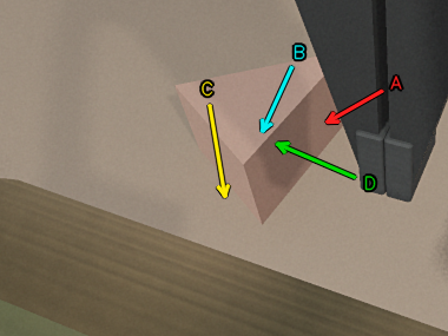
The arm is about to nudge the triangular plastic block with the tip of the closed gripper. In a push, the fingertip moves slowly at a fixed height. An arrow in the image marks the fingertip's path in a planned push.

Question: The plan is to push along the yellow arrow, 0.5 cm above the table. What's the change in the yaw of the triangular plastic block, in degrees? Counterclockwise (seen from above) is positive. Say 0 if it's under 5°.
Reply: 65
